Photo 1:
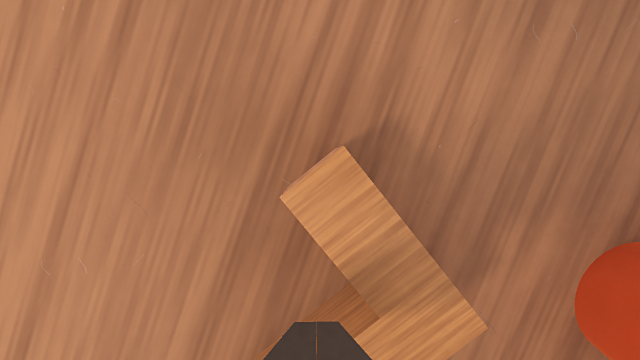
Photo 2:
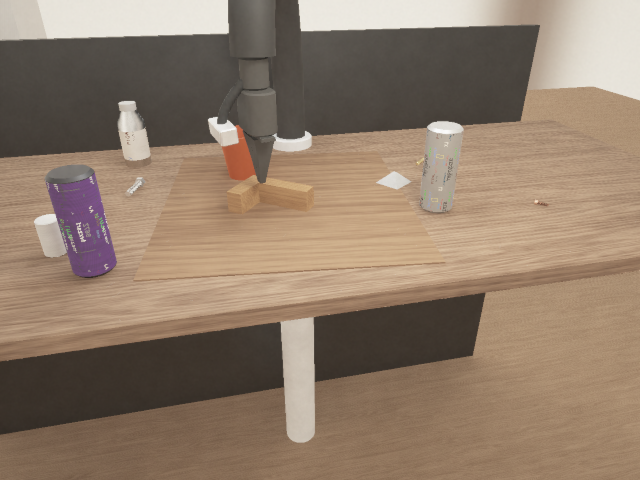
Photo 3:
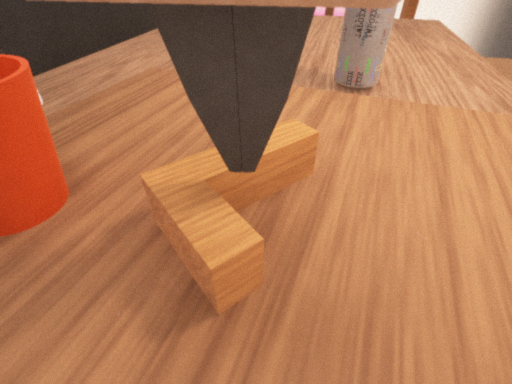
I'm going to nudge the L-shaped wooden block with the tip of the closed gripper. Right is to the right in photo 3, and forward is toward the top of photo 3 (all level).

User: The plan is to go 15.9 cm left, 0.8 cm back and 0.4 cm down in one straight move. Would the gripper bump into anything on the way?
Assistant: Yes
